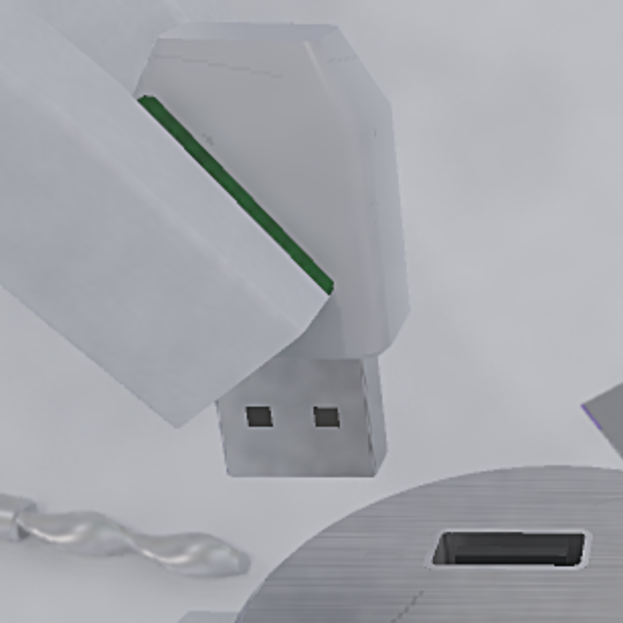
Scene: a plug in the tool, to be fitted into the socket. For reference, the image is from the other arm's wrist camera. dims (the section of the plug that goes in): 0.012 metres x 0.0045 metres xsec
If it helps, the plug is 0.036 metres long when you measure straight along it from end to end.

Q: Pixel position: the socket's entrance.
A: [509, 549]
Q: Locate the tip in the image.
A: [309, 464]
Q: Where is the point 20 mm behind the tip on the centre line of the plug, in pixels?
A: [278, 237]
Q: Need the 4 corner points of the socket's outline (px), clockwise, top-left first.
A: [442, 532], [586, 533], [580, 566], [430, 565]
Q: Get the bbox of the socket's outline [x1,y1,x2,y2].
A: [430, 532, 586, 566]
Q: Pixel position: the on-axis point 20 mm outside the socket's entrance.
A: [496, 337]
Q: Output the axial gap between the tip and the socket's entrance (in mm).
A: 8.0 mm
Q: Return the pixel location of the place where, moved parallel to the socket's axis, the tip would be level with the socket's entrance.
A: [320, 546]
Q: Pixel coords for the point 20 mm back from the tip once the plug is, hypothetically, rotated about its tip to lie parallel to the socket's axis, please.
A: [278, 237]
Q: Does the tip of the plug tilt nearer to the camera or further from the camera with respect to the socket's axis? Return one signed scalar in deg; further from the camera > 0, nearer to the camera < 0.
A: 0
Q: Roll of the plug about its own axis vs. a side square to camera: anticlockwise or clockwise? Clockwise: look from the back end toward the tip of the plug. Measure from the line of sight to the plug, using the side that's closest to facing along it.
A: clockwise
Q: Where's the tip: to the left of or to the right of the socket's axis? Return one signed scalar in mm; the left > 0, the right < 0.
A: 15.5
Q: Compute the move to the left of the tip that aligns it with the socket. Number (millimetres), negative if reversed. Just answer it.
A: -15.5
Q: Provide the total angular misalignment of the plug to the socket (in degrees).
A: 0°
